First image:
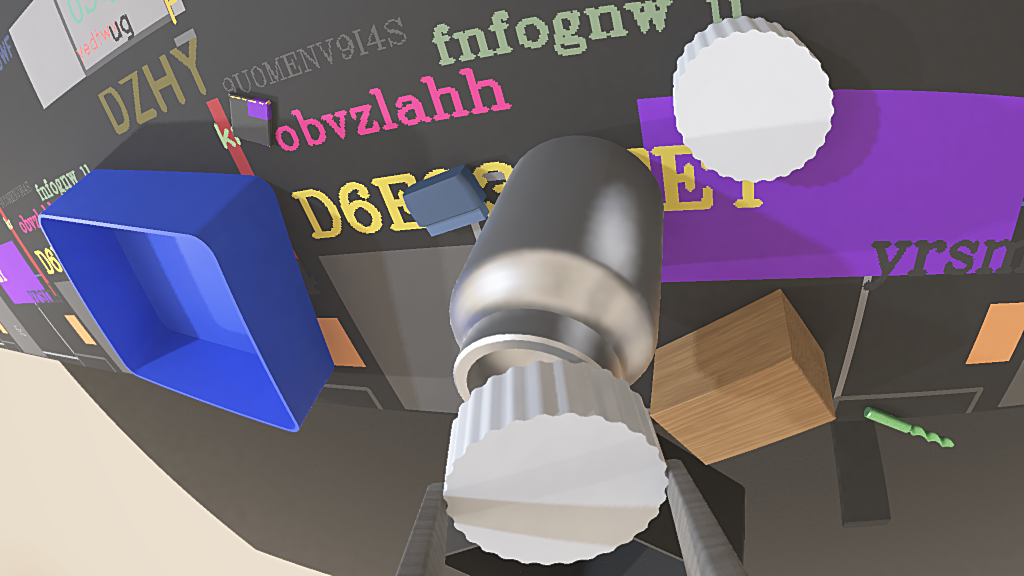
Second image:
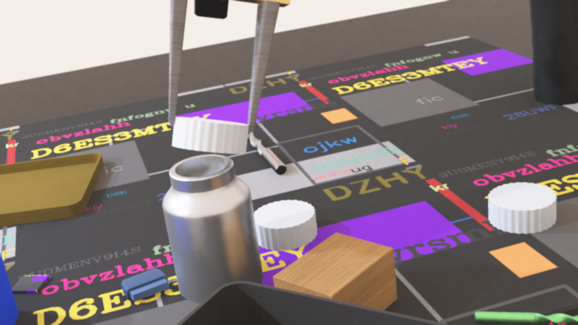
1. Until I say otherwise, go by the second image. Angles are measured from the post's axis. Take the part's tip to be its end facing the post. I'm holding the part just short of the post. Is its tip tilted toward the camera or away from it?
Toward the camera.
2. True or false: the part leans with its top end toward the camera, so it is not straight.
False
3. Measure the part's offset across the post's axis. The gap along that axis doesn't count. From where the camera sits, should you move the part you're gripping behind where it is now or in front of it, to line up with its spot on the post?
Behind
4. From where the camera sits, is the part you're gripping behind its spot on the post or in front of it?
In front
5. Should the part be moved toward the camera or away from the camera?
away from the camera
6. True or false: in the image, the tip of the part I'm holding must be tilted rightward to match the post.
True
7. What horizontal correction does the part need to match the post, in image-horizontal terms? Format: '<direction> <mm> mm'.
left 8 mm
